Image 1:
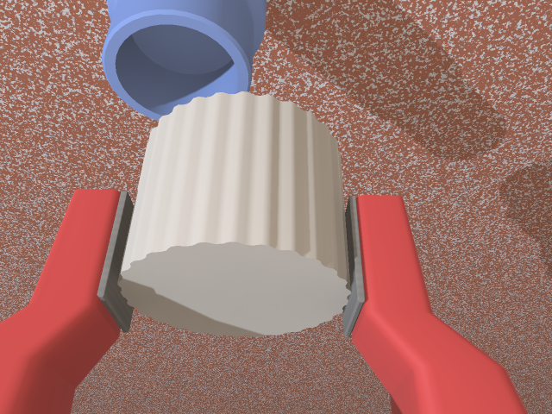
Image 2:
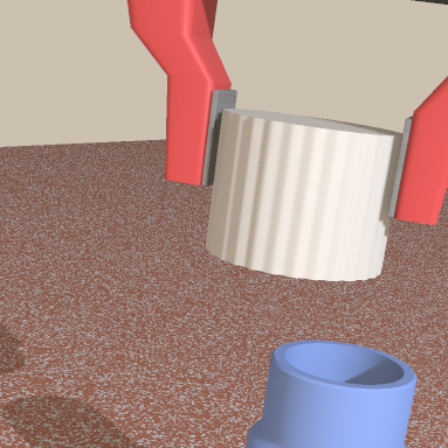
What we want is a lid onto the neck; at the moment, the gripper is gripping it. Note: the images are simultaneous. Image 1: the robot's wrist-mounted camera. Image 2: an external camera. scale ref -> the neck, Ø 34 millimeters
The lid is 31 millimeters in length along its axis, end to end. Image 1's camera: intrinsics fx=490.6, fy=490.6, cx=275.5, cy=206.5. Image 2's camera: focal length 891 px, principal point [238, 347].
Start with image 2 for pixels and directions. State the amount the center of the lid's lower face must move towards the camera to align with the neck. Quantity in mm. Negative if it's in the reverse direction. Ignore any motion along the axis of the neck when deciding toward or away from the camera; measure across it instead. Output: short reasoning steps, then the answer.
Image 2: leading end at [293, 257], neck at [343, 362]
Image 1: leading end at [244, 163], neck at [177, 76]
Let g be the gap along the axis, d the offset away from image 2's camera, and s the offset to the right in image 2
s ≈ -15.4 mm
In image 2 it looks 22.2 mm out along the axis: 0.95 g + 0.31 d + 0.01 s = 22.2
In image 1 it looks 14.6 mm out along the axis: 0.67 g + 0.68 d + 0.29 s = 14.6
Solving: g = 21.2 mm, d = 7.2 mm
Answer: 7.2
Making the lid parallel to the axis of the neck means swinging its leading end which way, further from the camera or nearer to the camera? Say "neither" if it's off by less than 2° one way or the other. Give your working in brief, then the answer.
If it were straight, the lid would be seen about 78° from end-on
It's seen about 78° from end-on
Its back end leans 78 - 78 = 0°
Answer: neither
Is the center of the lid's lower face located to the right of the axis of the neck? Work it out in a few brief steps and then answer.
Leading end at [293, 257], neck at [343, 362]
Gap along the axis ≈ 21.3 mm
Pushed straight on, it lands at [280, 344]
Its miss has a component of 65.5 px to the left
Scale that way ≈ 4.26 px/mm
Offset = 65.5 / 4.26 = 15.4 mm
Answer: No
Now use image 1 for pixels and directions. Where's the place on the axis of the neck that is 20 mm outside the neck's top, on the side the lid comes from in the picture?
[166, 142]
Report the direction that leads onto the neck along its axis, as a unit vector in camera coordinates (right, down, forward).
[0.01, -0.83, 0.56]
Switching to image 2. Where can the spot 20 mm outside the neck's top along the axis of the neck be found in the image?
[358, 279]
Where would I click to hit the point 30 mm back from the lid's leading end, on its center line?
[313, 126]
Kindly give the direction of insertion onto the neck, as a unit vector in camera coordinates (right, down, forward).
[-0.12, 0.94, 0.31]
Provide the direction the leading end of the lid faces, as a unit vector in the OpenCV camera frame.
[-0.13, 0.94, 0.30]
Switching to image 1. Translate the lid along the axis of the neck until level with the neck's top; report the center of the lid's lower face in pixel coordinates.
[248, 93]
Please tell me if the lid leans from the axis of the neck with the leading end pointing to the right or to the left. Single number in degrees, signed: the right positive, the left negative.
0
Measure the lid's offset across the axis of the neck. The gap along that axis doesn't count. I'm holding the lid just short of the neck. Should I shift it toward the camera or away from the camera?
I should shift it toward the camera.
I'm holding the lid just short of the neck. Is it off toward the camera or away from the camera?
It's off away from the camera.
